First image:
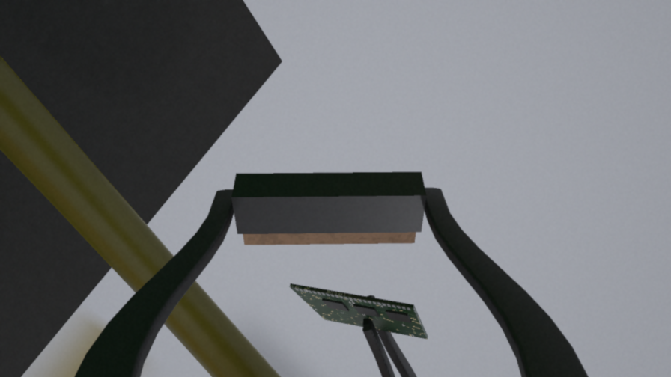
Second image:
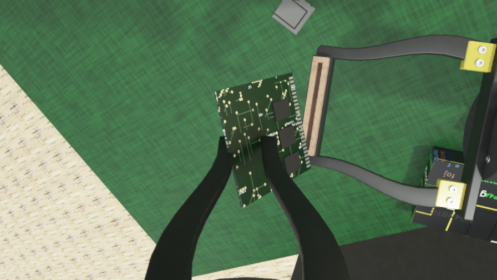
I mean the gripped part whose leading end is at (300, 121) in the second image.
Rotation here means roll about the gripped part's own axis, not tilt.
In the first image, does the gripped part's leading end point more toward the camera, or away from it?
Toward
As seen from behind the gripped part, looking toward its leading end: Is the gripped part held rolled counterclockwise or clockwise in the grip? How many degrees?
Counterclockwise, 16.5°
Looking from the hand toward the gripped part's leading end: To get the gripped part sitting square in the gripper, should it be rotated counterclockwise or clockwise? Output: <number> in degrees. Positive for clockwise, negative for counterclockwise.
16.5
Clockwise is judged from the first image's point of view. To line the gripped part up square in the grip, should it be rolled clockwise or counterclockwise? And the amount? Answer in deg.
Counterclockwise, 16.5°
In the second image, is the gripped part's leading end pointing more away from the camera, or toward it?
Away
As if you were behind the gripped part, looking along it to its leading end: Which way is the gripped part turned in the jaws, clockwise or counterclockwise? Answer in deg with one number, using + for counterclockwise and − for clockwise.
16.5
